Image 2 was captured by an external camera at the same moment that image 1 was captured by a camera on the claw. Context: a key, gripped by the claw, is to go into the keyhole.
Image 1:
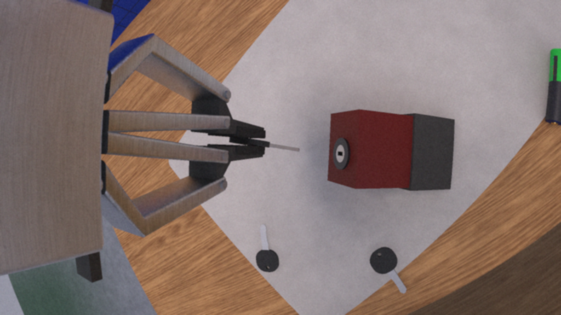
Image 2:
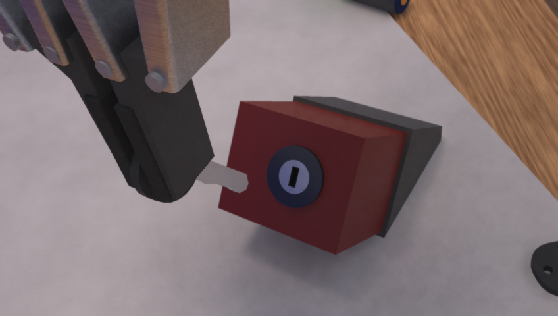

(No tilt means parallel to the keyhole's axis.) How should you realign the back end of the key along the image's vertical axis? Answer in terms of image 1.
Tilt it down
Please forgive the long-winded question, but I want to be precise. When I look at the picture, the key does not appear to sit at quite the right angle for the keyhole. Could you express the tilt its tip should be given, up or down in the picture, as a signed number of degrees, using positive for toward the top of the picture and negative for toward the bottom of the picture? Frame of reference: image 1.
+5°
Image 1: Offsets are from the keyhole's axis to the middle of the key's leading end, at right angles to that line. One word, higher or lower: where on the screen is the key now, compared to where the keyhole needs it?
higher
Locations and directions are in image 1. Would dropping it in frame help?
Yes
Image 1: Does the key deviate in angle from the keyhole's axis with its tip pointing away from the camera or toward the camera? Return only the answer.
away
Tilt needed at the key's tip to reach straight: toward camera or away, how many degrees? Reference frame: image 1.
Toward, 17°
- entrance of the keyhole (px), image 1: (340, 153)
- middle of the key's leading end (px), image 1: (298, 150)
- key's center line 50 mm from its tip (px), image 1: (237, 140)
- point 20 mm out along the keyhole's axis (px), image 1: (316, 152)
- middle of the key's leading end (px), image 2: (244, 185)
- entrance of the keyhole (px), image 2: (293, 176)
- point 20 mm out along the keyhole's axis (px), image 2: (268, 182)
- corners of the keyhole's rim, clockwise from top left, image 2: (292, 165), (299, 168), (295, 188), (288, 185)
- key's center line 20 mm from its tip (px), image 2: (211, 173)
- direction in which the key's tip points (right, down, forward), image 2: [0.49, 0.22, 0.84]
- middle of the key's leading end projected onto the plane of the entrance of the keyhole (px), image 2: (290, 175)
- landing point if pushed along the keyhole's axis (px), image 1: (340, 151)
